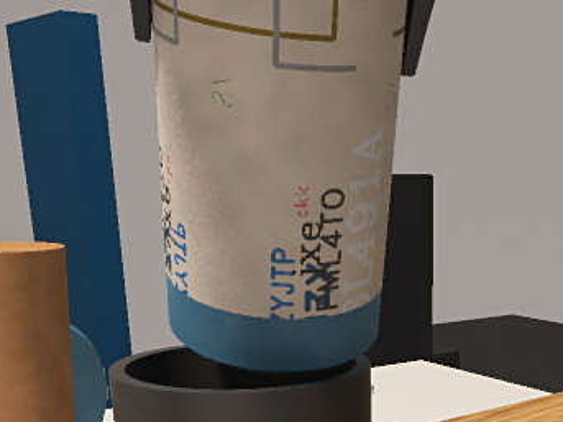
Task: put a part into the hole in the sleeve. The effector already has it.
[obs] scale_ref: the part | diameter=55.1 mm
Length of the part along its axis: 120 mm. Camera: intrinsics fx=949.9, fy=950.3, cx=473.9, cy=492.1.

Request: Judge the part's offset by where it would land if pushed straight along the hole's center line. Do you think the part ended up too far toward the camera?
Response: No
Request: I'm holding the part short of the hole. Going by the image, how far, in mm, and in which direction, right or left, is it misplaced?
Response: 9.0 mm, right
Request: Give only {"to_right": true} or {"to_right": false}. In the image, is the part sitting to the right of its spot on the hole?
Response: {"to_right": true}
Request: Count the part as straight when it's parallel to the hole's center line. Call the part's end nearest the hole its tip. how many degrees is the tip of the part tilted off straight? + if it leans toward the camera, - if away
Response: -17°
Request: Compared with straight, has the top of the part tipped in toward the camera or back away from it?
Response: It has tipped 17 degrees in toward the camera.
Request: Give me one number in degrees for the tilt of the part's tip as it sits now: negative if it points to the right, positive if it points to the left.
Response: +3°
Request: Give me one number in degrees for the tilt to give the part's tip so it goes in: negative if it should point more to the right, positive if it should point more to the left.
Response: -3°
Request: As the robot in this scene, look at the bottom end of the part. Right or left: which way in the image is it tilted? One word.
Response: left
